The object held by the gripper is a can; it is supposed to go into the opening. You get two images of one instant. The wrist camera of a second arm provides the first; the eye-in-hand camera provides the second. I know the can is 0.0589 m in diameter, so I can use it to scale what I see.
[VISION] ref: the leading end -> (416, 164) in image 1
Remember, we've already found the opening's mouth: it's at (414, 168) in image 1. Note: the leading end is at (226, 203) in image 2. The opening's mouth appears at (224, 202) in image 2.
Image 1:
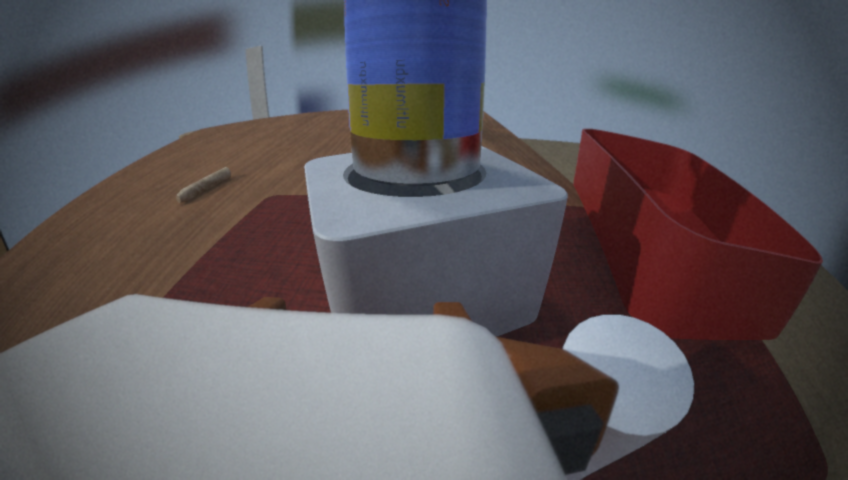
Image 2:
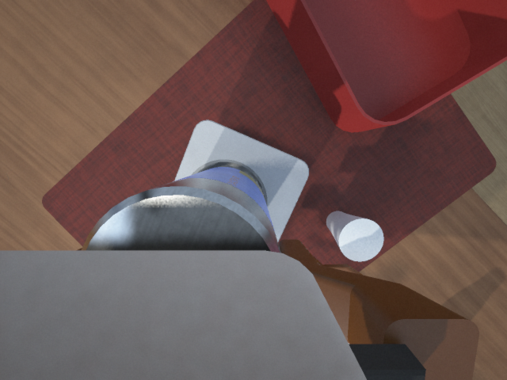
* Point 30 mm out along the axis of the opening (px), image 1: (413, 106)
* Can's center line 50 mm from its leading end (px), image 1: (415, 56)
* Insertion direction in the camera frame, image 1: [0.00, 0.85, 0.52]
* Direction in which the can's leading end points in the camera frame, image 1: [0.00, 0.85, 0.52]
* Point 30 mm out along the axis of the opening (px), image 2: (220, 210)
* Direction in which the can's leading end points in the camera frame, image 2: [0.00, -0.15, 0.99]
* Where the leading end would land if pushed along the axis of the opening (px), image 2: (227, 202)
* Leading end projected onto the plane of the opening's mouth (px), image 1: (416, 169)

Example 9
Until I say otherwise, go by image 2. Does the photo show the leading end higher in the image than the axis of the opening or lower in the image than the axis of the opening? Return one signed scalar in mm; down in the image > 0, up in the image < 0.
0

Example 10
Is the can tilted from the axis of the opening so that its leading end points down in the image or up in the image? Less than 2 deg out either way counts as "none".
none
